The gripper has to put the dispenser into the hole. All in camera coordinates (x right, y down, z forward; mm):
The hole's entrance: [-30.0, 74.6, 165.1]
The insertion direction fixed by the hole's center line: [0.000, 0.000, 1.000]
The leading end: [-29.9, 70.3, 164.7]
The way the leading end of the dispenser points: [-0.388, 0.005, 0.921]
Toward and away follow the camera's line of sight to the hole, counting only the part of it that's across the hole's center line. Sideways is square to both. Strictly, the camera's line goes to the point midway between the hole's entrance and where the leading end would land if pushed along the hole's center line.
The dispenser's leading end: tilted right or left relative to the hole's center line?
Left

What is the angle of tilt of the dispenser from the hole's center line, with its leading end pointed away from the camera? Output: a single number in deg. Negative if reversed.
+9

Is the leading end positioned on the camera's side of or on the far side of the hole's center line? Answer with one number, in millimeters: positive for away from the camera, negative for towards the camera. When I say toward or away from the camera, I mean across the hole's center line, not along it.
-4.0
